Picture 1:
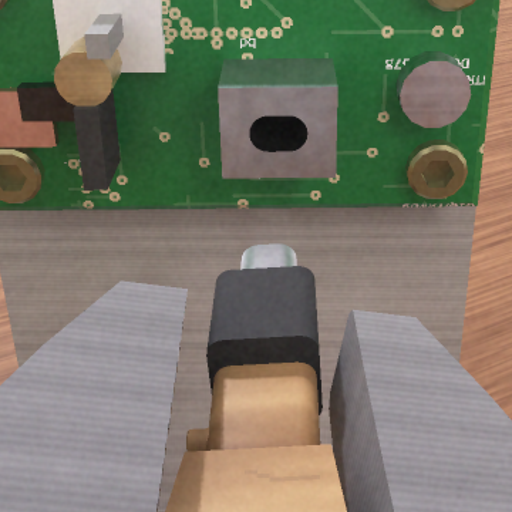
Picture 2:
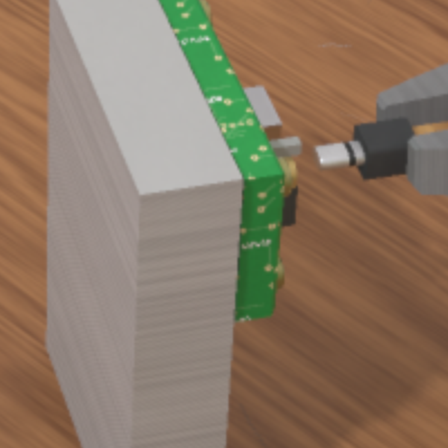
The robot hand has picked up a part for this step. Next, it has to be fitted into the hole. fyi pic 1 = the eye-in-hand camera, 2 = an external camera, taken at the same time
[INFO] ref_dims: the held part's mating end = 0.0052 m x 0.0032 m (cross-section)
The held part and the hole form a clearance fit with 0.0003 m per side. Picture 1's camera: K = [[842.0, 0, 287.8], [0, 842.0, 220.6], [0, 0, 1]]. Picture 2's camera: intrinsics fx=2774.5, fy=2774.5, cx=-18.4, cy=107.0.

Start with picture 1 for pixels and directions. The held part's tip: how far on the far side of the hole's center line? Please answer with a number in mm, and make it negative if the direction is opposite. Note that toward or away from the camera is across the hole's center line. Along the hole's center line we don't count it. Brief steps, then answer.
Picture 1: tip at [269, 258], hole at [278, 133]
Picture 2: tip at [316, 159], hole at [270, 125]
Let g be the gap along the axis, d the offset away from picture 1's camera, and s the offset to the right in picture 1
s ≈ -0.7 mm
In picture 1 it looks 11.6 mm out along the axis: 0.37 g + 0.93 d + 0.01 s = 11.6
In picture 2 it looks 7.4 mm out along the axis: 0.96 g - 0.17 d - 0.21 s = 7.4
Solving: g = 9.1 mm, d = 8.9 mm
Answer: +8.9

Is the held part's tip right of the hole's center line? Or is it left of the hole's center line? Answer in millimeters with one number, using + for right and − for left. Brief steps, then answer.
Tip at [269, 258], hole at [278, 133]
Gap along the axis ≈ 9.0 mm
Pushed straight in, it lands at [270, 214]
Its miss has a component of 6.5 px left
Scale that way ≈ 9.94 px/mm
Offset = 6.5 / 9.94 = 0.7 mm
Answer: -0.7

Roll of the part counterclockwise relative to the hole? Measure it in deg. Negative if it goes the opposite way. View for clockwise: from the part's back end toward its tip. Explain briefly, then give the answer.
Across its tip, its midline runs from [241, 260] to [296, 257]
Matched to the hole, that would run from [241, 258] to [296, 258]
So it's rolled about 3° counterclockwise
Answer: +3

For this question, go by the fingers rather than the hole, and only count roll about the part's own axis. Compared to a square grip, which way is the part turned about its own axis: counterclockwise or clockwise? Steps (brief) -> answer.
Across its tip, its midline runs from [241, 260] to [296, 257]
Square in the fingers, that would run from [242, 254] to [296, 262]
So it's rolled about 13° counterclockwise
Answer: counterclockwise

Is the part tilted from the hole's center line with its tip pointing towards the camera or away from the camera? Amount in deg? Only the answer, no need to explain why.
0 deg
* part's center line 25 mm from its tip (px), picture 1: [263, 447]
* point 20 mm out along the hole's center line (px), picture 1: [277, 231]
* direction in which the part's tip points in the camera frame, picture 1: [-0.01, -0.47, 0.88]
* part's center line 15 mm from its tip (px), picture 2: [394, 147]
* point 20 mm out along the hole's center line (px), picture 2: [375, 109]
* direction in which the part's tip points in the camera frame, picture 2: [-0.98, 0.14, -0.17]
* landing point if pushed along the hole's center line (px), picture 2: [269, 166]

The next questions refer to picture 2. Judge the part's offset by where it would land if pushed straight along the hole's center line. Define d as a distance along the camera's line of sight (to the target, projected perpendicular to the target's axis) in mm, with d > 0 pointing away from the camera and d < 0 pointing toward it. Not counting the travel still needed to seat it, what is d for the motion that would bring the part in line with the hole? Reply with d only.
-5.0

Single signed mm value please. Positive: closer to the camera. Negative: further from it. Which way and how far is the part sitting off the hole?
-5.0
